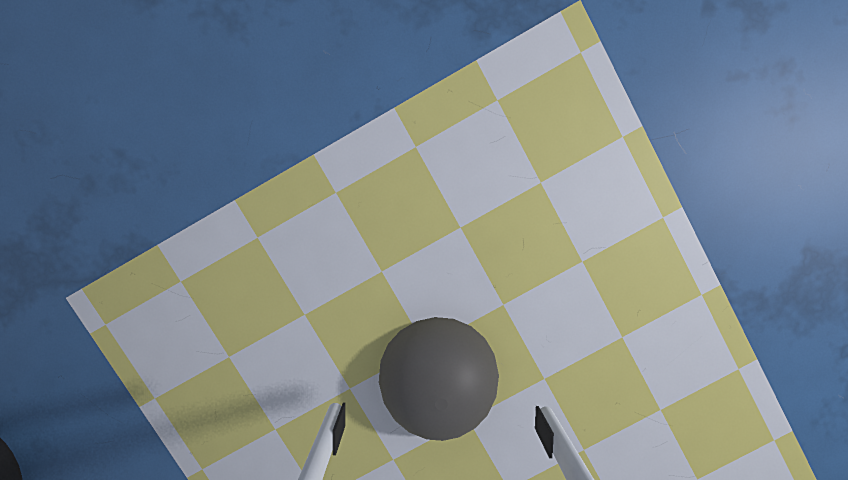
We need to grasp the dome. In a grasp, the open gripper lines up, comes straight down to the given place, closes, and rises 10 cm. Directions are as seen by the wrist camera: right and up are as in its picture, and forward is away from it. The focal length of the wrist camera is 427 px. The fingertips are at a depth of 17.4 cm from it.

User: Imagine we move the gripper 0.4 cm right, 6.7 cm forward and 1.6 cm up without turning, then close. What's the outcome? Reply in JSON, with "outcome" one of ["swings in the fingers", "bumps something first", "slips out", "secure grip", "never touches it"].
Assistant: {"outcome": "slips out"}

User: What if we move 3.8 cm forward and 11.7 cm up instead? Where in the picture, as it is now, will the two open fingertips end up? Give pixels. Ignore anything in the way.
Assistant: (359, 146) and (514, 149)

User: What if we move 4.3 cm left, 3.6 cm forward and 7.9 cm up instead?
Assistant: (271, 222) and (429, 225)

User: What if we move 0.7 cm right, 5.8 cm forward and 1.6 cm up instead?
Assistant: (378, 340) and (520, 343)

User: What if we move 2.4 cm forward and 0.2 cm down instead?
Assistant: (356, 396) and (522, 399)

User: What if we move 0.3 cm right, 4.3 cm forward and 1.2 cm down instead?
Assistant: (367, 402) and (518, 405)

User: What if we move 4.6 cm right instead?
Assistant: (458, 413) and (647, 416)
